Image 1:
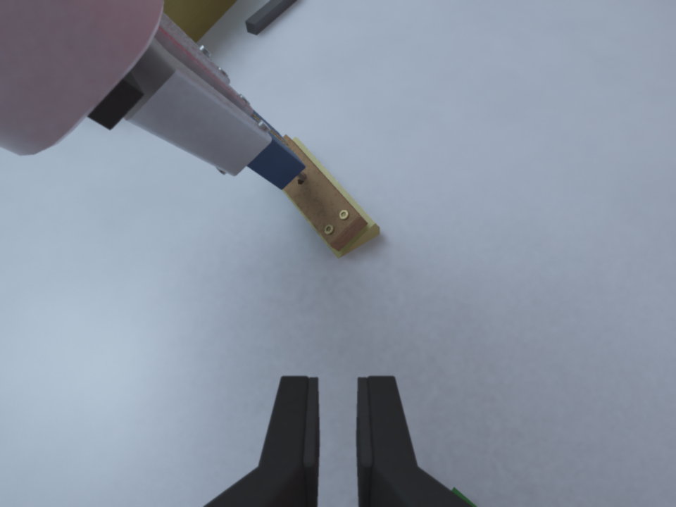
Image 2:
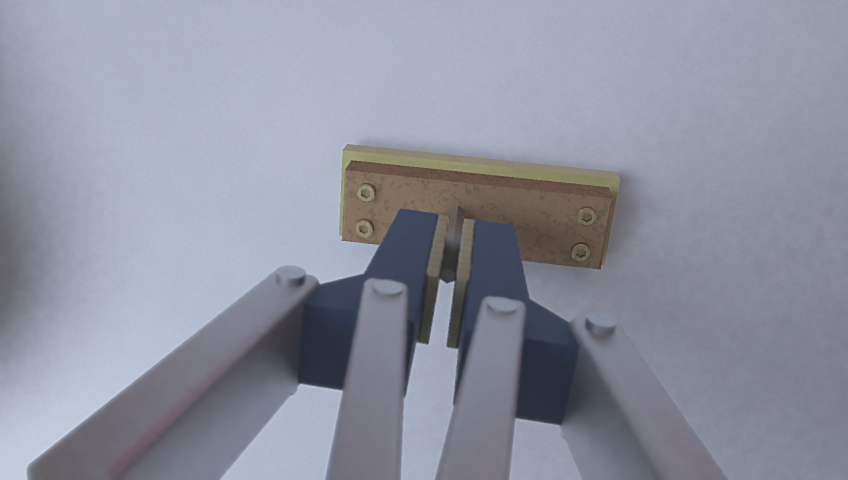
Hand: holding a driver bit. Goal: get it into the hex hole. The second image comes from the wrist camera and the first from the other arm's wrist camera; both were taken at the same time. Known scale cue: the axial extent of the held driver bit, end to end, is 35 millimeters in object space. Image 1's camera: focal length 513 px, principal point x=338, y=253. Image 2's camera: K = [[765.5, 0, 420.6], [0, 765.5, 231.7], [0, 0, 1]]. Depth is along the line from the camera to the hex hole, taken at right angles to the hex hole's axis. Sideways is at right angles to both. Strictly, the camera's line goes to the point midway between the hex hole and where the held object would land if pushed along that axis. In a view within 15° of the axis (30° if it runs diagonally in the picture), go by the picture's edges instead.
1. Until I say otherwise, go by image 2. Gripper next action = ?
Turn the driver bit 2° anticlockwise, as seen from its rear end. Move the driver bit 2.0 mm away from the viewer. Then guide it straight in.
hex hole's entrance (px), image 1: x=301, y=180
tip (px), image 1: x=304, y=177
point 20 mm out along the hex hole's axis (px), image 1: x=277, y=162
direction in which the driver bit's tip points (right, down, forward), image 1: [0.43, 0.27, 0.86]
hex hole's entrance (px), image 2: x=456, y=219
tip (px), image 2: x=457, y=212
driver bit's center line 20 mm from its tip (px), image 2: x=452, y=245
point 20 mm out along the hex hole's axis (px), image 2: x=451, y=253
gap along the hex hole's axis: 0.1 mm
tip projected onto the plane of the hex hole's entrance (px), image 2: x=457, y=212
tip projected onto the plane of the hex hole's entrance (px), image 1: x=304, y=177
